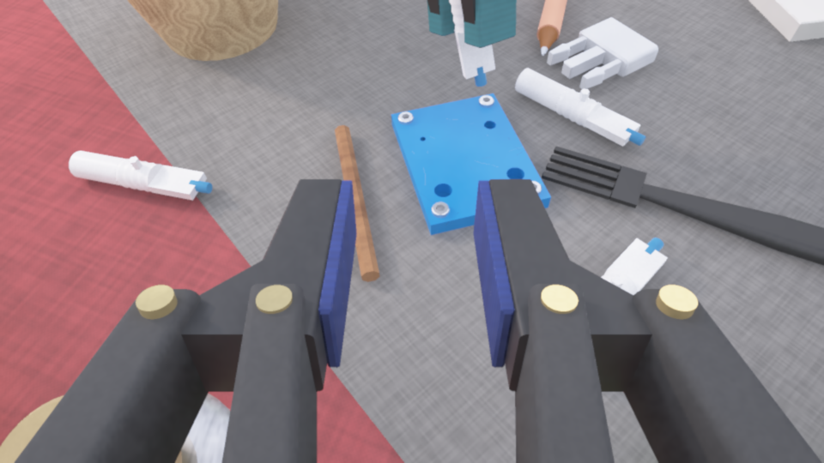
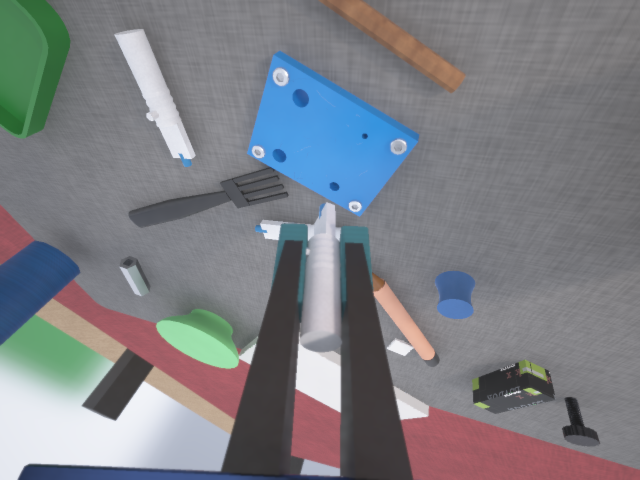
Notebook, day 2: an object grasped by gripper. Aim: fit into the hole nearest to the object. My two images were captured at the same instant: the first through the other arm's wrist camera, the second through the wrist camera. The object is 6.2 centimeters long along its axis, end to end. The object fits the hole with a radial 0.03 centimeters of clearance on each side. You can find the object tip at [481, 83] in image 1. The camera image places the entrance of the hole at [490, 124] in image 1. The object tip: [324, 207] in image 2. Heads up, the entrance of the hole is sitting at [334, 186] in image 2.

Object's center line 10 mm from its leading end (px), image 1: [477, 60]
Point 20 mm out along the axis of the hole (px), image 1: [493, 87]
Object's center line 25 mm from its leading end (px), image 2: [323, 247]
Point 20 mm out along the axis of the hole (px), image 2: [322, 211]
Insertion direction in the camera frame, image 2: [0.29, -0.68, 0.68]
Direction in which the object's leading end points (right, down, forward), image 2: [0.03, -0.67, 0.74]
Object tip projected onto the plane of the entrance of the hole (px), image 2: [338, 178]
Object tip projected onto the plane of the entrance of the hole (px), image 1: [477, 127]
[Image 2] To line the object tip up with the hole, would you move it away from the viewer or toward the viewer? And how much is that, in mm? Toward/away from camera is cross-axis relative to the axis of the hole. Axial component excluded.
5.8 mm away
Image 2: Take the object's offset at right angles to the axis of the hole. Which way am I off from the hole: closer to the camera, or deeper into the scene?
Closer to the camera.
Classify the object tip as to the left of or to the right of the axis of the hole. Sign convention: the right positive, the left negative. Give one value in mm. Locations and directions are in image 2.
0.1
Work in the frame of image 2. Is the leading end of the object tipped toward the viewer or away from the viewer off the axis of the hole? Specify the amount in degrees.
8.0 deg away
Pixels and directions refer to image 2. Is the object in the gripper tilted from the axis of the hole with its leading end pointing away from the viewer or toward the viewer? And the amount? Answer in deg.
8.0 deg away
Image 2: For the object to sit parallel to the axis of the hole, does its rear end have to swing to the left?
Yes
